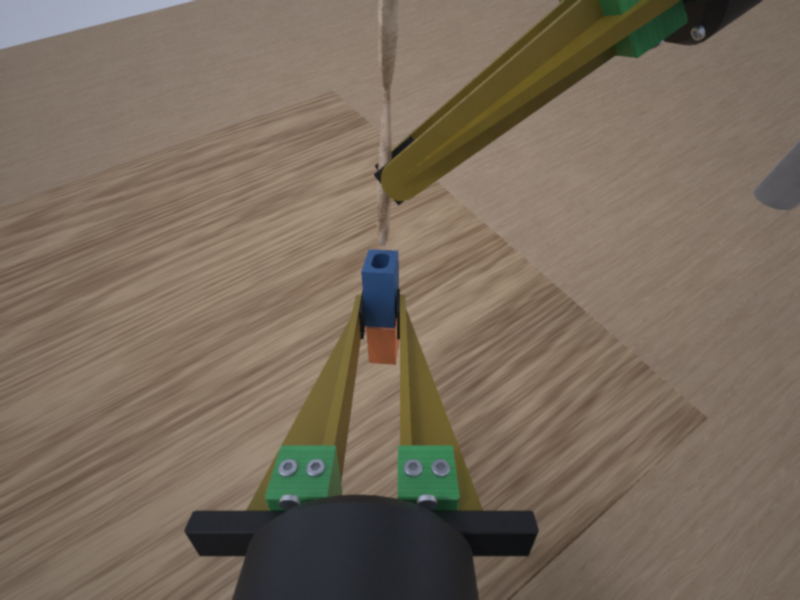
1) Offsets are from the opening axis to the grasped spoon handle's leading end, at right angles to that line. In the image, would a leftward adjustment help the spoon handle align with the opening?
Yes
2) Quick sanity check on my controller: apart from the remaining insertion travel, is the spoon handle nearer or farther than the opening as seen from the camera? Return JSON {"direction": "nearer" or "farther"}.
{"direction": "farther"}
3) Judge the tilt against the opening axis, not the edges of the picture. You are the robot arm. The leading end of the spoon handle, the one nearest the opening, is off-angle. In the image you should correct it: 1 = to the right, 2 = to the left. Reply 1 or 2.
1
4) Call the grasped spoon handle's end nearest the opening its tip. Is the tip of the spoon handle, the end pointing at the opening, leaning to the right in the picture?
No
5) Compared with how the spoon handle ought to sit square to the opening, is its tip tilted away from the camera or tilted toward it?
Away from the camera
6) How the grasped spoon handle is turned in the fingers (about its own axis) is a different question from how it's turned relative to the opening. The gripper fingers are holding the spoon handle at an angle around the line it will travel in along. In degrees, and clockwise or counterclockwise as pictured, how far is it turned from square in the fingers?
9 degrees, clockwise
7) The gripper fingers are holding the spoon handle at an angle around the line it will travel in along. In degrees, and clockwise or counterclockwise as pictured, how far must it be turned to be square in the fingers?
9 degrees, counterclockwise
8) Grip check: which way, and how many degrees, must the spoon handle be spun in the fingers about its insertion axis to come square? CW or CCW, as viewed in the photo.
CCW 9°
